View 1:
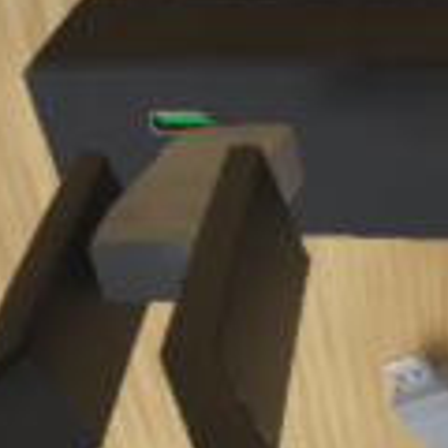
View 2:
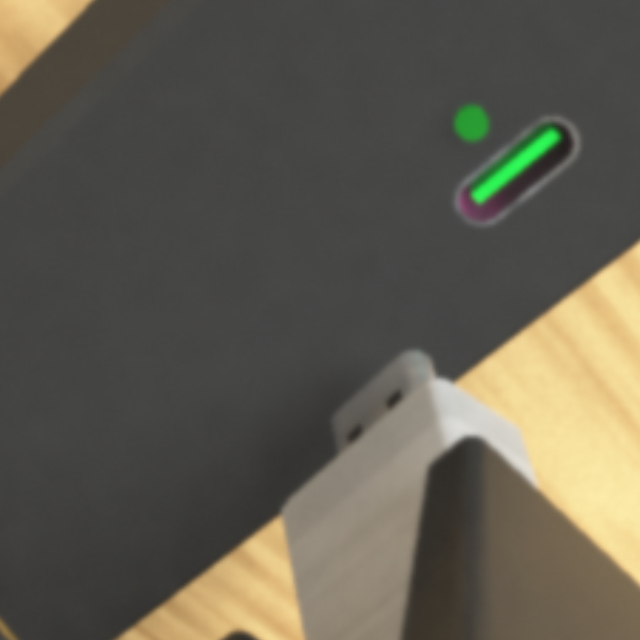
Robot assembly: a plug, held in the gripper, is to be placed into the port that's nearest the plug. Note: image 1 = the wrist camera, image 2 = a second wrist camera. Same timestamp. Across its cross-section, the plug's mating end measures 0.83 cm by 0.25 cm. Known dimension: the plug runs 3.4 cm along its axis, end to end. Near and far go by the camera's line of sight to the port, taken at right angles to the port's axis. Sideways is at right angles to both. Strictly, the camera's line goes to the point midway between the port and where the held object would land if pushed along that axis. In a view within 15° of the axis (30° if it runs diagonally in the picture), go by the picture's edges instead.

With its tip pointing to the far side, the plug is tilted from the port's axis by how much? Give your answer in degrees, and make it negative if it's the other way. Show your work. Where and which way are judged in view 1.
If it were straight, the plug would be seen about 42° from end-on
It's seen about 33° from end-on
Its back end leans 42 - 33 = 9° to the near side, so its tip points to the far side
So: 9

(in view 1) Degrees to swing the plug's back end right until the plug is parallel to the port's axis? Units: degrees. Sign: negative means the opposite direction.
8

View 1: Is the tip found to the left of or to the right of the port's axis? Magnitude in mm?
10.1 mm right

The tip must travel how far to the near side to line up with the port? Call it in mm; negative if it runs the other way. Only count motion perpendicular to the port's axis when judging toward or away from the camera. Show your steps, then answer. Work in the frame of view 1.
View 1: tip at [264, 131], port at [179, 123]
View 2: tip at [380, 390], port at [516, 172]
Let g be the gap along the axis, d the offset away from view 1's camera, and s the offset to the right in view 1
s ≈ 10.1 mm
In view 1 it looks -4.6 mm out along the axis: 0.69 g + 0.72 d - 0.03 s = -4.6
In view 2 it looks 12.1 mm out along the axis: 0.44 g - 0.9 d - 0.05 s = 12.1
Solving: g = 5.6 mm, d = -11.3 mm
So: -11.3

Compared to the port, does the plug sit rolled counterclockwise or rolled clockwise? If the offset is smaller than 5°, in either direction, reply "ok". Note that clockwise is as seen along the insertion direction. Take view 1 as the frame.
ok

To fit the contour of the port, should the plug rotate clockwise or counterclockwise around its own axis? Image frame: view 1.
clockwise

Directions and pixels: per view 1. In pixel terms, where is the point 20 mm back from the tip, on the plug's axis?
[200, 207]

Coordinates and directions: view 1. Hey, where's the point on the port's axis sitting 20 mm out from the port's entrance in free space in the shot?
[122, 224]

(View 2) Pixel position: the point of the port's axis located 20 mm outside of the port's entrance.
[541, 349]

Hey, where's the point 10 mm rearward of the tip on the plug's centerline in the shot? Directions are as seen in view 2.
[408, 502]

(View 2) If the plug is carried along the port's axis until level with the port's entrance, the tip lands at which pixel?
[380, 342]

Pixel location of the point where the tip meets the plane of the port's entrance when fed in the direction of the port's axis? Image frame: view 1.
[278, 103]

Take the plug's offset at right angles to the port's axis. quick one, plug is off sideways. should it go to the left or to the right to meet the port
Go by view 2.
to the right

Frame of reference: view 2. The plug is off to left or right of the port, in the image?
Left
